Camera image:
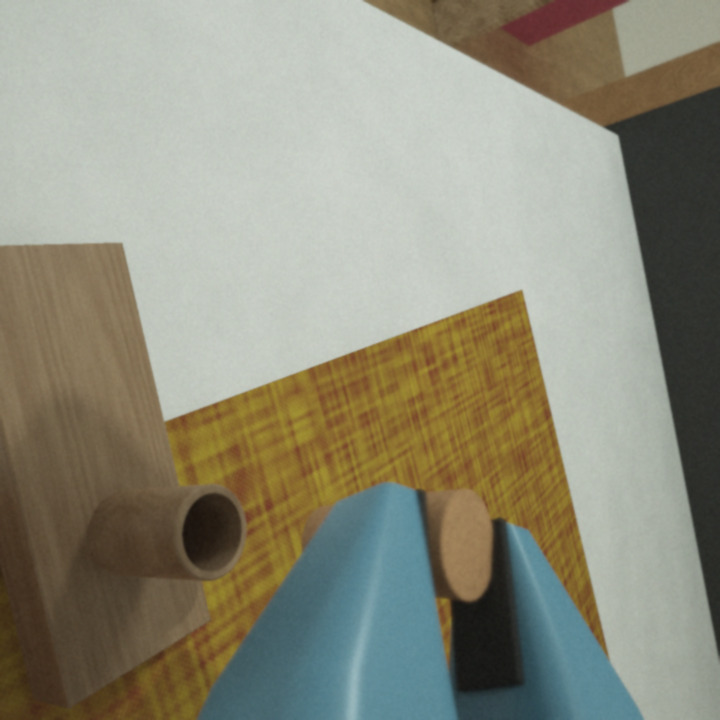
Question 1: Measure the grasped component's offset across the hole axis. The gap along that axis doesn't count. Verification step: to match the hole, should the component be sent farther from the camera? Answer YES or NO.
YES
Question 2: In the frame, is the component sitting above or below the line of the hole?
Below
